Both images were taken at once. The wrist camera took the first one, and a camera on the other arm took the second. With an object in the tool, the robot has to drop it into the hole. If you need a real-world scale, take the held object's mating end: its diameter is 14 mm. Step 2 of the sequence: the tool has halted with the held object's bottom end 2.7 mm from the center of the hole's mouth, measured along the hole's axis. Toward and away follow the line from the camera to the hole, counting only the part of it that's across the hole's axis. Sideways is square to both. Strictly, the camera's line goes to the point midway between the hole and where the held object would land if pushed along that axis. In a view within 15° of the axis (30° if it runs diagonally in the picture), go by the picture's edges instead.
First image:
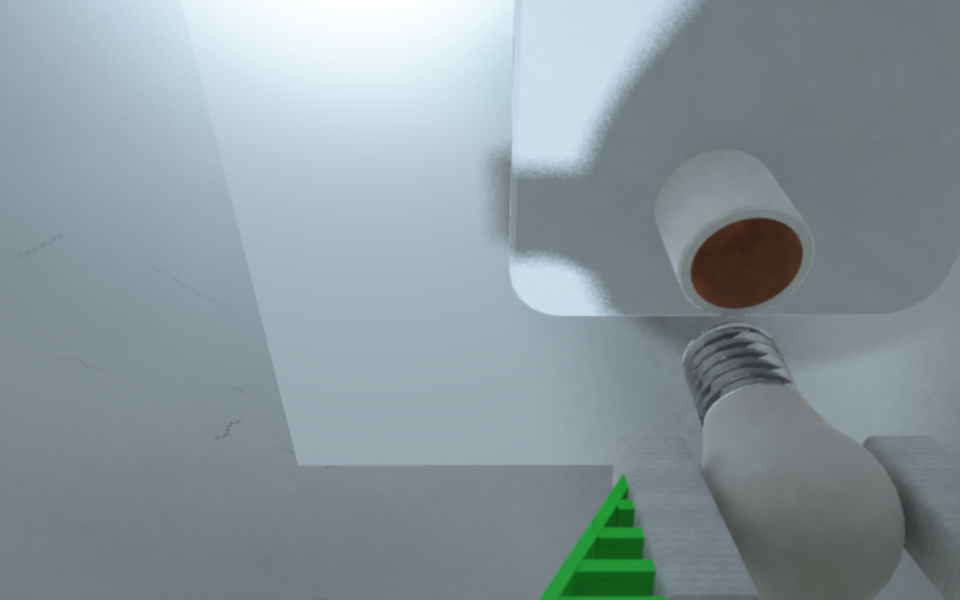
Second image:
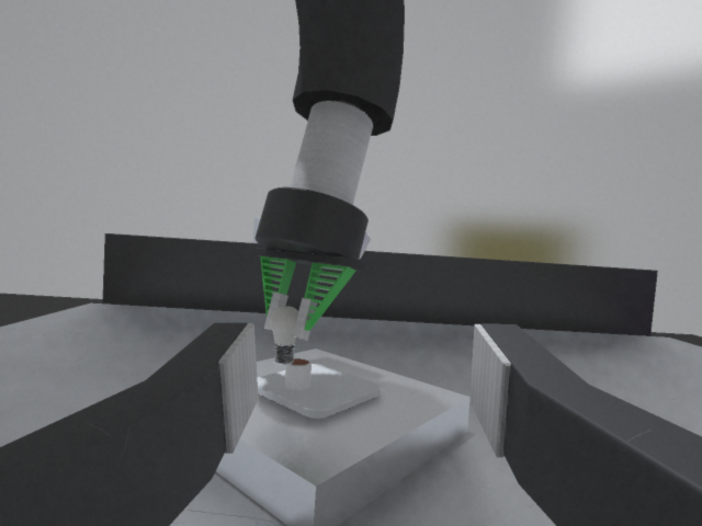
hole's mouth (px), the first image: [746, 265]
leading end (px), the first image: [727, 354]
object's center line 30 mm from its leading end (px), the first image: [797, 525]
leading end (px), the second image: [283, 361]
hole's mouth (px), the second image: [298, 362]
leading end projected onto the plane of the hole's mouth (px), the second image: [283, 365]
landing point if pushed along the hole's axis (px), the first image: [722, 343]
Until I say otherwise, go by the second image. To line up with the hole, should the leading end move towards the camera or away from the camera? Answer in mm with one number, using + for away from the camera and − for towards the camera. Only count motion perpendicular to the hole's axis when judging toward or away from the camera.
+9.4
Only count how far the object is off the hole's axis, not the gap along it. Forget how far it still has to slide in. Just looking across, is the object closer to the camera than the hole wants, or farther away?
closer
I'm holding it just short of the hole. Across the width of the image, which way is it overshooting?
To the left.
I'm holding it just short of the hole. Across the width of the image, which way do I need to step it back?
To the right.
